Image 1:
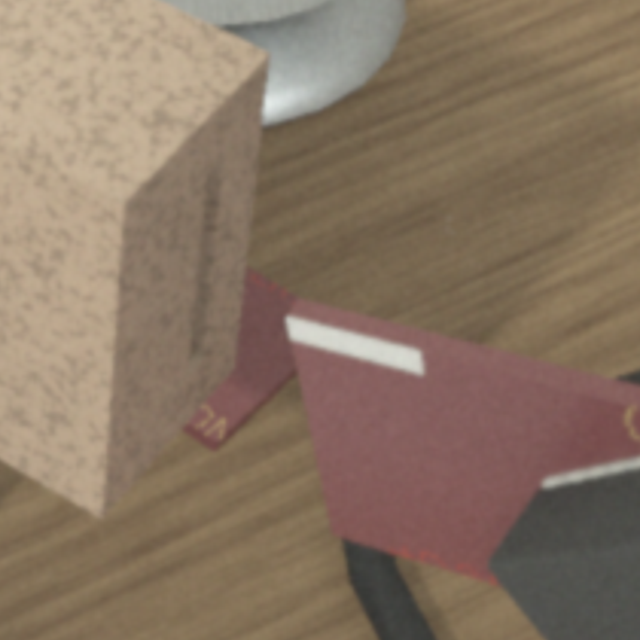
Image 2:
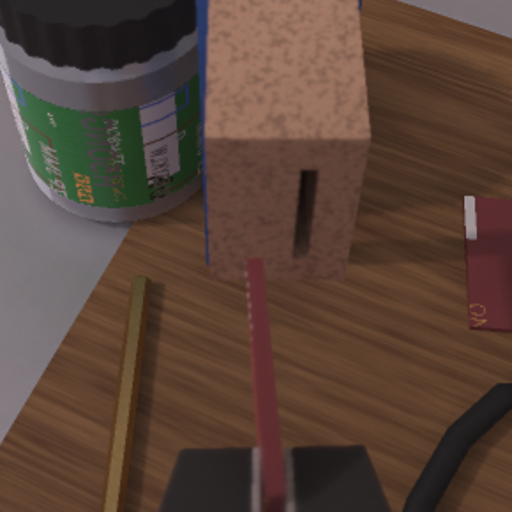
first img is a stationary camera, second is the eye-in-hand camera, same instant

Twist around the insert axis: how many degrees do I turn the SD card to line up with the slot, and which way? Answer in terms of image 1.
2.3°, clockwise
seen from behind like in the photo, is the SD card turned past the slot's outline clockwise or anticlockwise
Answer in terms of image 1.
anticlockwise
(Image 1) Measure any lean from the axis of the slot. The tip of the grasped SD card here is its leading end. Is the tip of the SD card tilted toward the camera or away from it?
away
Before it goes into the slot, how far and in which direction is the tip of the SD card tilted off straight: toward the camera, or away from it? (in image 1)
9.6° away from the camera
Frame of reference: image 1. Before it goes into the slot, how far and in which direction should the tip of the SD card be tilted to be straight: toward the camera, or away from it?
9.6° toward the camera
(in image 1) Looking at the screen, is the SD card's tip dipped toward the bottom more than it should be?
Yes
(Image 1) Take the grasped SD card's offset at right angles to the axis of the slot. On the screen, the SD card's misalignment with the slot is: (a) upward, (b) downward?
(b) downward
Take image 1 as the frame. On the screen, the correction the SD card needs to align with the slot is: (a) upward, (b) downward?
(a) upward
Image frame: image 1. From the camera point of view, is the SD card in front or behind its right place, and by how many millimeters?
In front, 2.9 mm
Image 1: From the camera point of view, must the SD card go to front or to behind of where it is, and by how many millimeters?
To behind, 2.9 mm
